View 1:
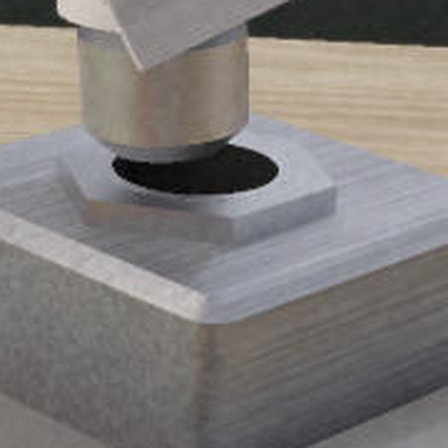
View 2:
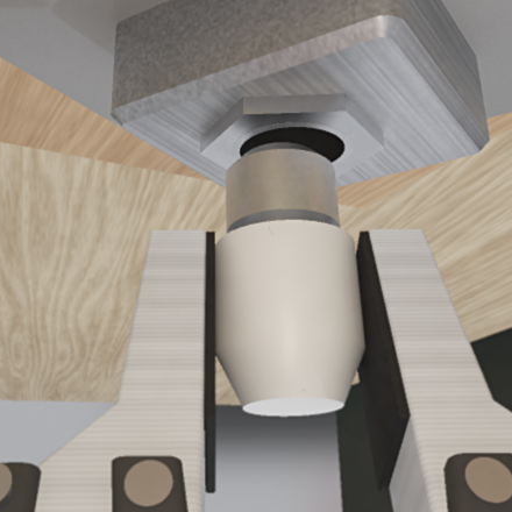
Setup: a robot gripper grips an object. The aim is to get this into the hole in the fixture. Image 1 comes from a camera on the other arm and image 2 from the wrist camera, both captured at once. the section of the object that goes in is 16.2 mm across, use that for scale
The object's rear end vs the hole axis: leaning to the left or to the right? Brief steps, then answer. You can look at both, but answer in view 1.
Tip at [166, 143]
10 mm back along its center line: [163, 44]
If it were straight, that would be at [170, 44]
The difference has a component of 7.0 px to the left
At about 10.49 px/mm, that's 7.0 / 10.49 = 0.7 mm
Its rear end leans asin(0.7 / 10) = 4° that way, so its tip points to the right
Answer: left
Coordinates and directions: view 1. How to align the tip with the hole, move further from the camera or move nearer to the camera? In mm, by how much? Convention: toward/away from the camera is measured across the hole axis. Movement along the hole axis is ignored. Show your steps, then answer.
View 1: tip at [166, 143], hole at [195, 167]
View 2: tip at [279, 161], hole at [292, 150]
Let g be the gap along the axis, d the offset away from view 1's camera, and s the offset to the right in view 1
s ≈ -3.0 mm
In view 1 it looks 2.2 mm out along the axis: 0.94 g + 0.33 d = 2.2
In view 2 it looks -2.0 mm across the axis (right is positive): 0.95 d - 0.3 s = -2.0
Solving: g = 3.4 mm, d = -3.1 mm
Answer: further, 3.1 mm
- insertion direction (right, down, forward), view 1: [-0.07, 0.96, 0.28]
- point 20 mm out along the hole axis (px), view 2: [297, 274]
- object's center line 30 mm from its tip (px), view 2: [290, 361]
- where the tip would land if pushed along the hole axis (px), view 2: [278, 140]
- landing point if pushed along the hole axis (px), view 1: [164, 176]
